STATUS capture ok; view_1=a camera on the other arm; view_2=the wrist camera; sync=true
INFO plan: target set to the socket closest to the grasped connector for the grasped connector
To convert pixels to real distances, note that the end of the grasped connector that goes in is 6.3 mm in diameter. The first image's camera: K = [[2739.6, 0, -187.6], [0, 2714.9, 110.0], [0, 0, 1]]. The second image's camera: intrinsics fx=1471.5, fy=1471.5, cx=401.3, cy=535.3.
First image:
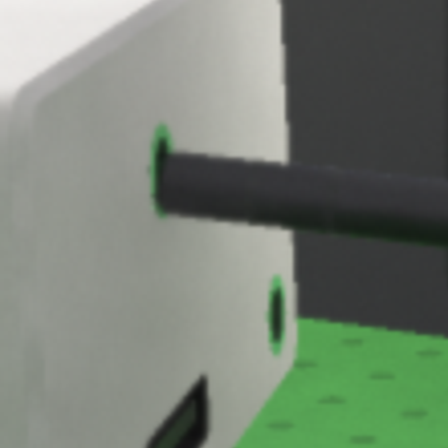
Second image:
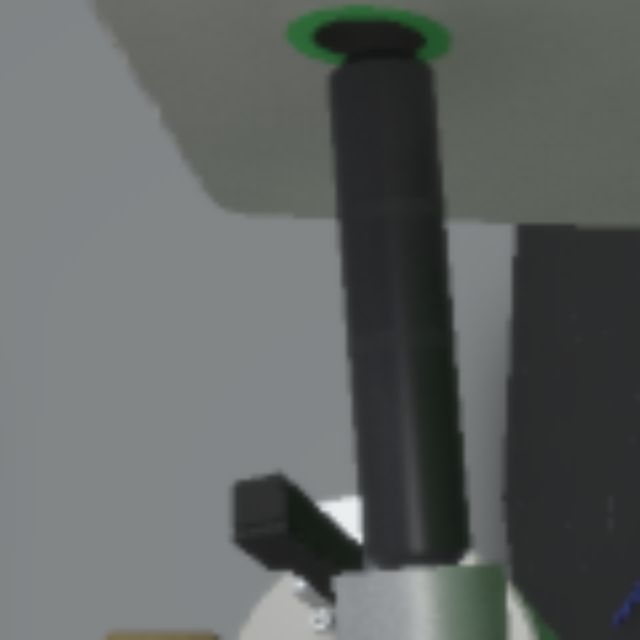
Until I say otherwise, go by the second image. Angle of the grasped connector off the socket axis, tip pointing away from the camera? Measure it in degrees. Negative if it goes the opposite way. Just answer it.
0

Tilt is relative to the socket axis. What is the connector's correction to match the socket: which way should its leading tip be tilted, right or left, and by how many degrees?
Right, 6 degrees

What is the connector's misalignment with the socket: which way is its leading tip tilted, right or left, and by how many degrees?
Left, 6 degrees

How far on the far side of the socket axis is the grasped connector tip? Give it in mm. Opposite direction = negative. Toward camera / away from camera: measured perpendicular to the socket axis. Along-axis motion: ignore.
2.5

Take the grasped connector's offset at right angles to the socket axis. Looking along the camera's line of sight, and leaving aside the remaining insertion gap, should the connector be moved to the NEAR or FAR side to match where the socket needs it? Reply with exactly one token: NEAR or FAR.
NEAR
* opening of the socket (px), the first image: (162, 171)
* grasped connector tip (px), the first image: (160, 181)
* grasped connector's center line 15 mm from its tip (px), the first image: (314, 199)
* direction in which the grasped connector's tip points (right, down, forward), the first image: [-0.93, -0.10, 0.35]
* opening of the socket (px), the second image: (369, 39)
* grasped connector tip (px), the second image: (379, 61)
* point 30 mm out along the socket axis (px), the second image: (349, 562)
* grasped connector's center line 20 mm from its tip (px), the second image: (405, 398)
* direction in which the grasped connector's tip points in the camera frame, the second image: [-0.08, -1.00, 0.04]
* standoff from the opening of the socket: 0.4 mm
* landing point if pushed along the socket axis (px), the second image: (379, 55)
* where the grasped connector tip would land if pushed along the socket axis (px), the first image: (156, 181)

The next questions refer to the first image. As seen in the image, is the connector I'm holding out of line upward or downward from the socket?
downward

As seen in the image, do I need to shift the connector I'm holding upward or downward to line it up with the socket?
upward
